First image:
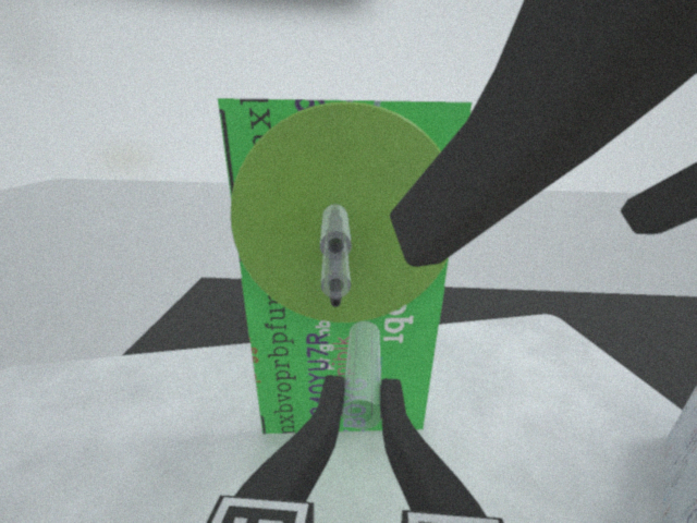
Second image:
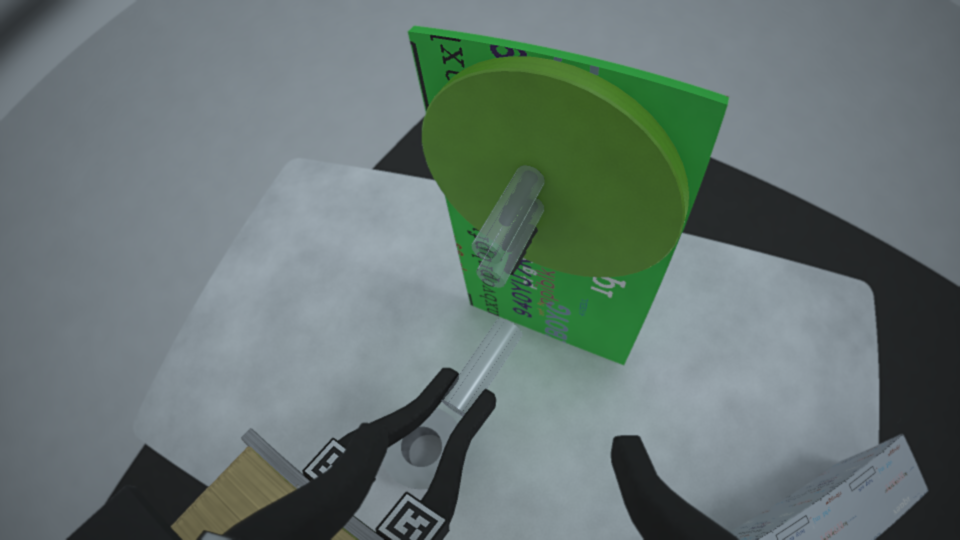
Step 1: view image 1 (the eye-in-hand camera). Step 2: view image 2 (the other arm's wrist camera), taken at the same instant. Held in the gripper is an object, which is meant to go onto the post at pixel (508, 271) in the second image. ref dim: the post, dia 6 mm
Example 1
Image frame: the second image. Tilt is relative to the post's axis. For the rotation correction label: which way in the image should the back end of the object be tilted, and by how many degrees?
Right, 6°
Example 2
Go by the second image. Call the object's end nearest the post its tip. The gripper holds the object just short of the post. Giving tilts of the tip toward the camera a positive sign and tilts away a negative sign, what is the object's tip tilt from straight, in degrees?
+2°
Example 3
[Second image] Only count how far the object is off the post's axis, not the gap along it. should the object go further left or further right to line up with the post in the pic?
further left
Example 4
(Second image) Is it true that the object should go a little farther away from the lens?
Yes
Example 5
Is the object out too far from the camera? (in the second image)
No
